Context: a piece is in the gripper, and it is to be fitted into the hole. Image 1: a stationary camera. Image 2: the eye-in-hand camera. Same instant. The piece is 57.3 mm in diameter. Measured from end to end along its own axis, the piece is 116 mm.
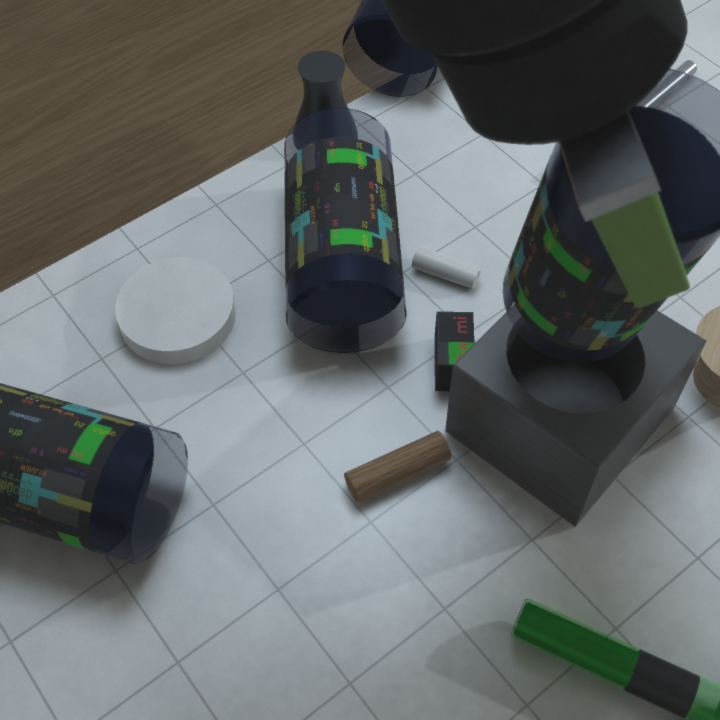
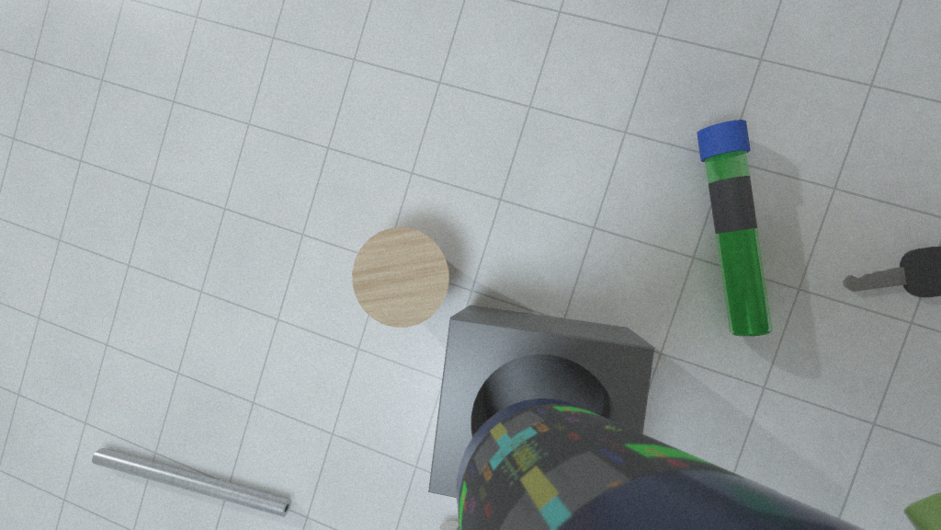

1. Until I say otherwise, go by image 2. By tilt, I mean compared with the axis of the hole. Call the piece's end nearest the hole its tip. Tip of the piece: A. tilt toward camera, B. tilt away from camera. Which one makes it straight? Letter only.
A
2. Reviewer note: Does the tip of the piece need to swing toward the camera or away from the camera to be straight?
The tip needs to swing 10° toward the camera.
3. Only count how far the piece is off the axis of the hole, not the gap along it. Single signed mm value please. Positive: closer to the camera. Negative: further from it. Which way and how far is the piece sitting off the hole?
-7.5
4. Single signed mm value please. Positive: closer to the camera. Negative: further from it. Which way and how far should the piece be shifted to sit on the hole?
7.5
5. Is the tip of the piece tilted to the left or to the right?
The tip is tilted to the left.
